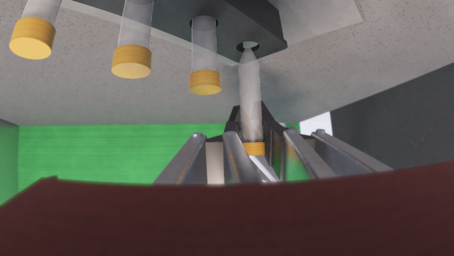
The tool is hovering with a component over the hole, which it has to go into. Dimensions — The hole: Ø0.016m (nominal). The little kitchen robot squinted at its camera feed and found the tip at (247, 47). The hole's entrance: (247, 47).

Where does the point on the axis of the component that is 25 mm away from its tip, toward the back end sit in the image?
(249, 82)

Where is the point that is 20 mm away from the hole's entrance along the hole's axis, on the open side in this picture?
(250, 74)

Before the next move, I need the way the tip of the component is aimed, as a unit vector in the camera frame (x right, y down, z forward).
[-0.03, -1.00, 0.08]

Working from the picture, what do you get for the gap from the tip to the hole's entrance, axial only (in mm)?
0.3

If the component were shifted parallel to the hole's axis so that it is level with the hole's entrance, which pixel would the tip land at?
(247, 47)

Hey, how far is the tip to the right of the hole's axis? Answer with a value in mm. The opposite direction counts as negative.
0.0

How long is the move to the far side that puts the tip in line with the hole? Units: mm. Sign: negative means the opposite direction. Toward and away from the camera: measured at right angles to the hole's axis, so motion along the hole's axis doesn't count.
+0.2

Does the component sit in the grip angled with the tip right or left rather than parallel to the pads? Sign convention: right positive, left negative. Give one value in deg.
0

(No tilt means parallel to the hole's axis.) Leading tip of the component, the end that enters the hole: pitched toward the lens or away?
Toward the lens

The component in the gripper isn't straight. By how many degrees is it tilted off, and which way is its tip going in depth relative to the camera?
4°, tip toward the camera

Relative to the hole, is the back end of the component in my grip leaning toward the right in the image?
No
